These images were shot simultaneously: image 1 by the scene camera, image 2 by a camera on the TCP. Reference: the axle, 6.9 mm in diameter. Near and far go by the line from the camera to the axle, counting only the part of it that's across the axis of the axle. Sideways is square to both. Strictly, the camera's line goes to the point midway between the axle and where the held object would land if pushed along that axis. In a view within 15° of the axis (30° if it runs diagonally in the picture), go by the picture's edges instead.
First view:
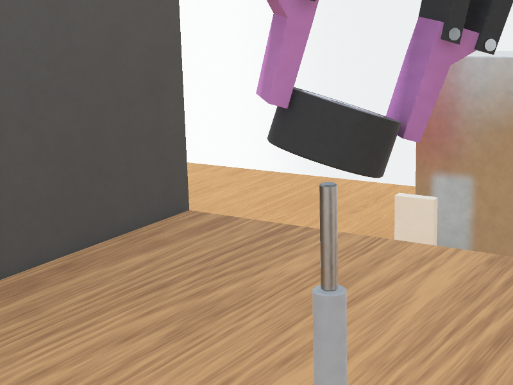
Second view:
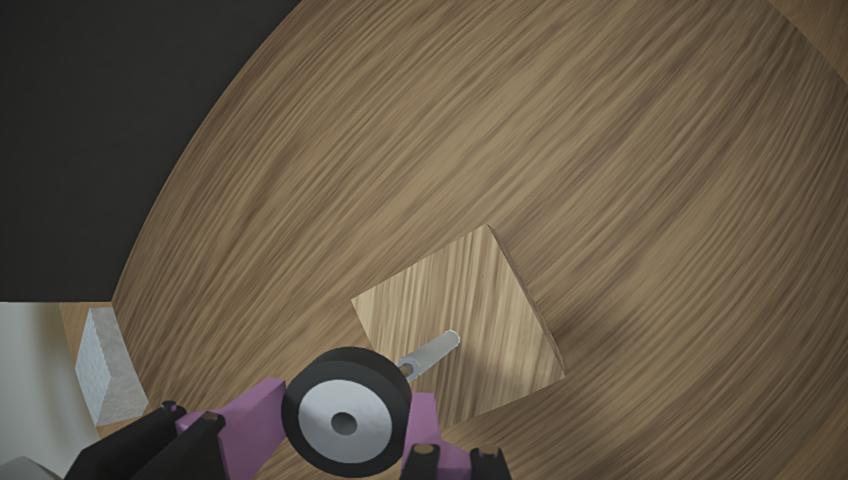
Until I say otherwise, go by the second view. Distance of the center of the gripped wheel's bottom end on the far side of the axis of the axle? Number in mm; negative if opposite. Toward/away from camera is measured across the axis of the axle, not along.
2

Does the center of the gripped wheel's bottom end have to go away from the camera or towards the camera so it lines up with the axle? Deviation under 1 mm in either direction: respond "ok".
towards

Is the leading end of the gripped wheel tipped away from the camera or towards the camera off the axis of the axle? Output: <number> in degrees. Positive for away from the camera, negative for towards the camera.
15

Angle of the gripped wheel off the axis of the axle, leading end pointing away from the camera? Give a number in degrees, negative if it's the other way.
15

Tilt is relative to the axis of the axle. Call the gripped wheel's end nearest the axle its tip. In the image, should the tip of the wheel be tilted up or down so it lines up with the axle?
down

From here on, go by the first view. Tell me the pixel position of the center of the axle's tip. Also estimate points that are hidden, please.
(328, 183)

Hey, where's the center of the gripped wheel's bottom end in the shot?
(324, 158)

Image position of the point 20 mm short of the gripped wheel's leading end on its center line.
(341, 108)

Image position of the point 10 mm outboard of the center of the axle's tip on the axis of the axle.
(328, 157)

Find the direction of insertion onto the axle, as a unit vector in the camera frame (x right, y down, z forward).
[0.03, 0.97, 0.23]

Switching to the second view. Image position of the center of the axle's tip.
(370, 393)

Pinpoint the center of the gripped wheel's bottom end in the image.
(355, 401)

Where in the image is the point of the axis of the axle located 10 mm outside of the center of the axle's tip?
(358, 400)

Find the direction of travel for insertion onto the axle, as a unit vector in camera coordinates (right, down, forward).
[0.33, 0.08, 0.94]

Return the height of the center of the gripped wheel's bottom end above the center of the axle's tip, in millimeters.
10 mm

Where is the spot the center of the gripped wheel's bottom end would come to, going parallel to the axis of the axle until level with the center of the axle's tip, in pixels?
(366, 393)

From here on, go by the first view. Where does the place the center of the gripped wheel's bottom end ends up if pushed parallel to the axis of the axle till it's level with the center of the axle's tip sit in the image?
(324, 184)

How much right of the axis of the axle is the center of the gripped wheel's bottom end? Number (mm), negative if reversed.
-1

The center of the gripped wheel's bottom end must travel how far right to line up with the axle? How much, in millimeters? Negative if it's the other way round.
1
